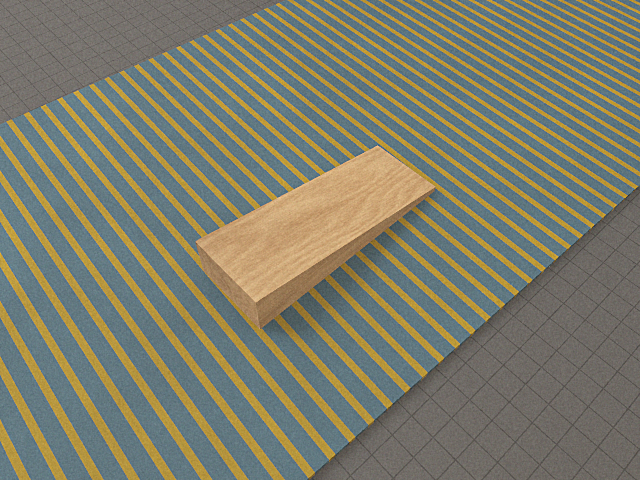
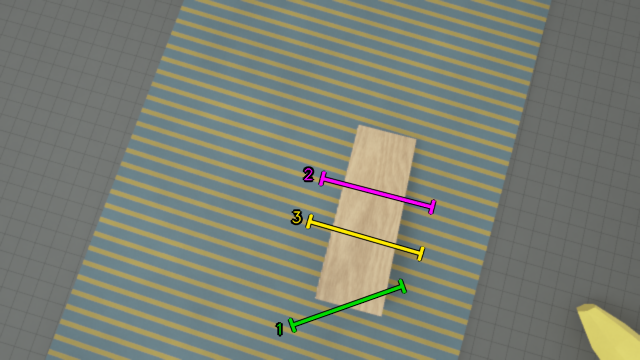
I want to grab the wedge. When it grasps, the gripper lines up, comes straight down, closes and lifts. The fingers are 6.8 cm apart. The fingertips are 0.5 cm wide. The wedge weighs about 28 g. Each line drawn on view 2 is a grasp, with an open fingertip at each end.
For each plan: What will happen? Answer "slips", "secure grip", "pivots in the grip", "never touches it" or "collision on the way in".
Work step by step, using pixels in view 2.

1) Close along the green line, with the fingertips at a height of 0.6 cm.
Open fingertips: [292, 325] and [402, 286]
Way in: clear.
The fingers overlap it by 1.5 cm from their tips.
They meet a corner or a slope.
That's too steep for friction to hold.
Answer: slips
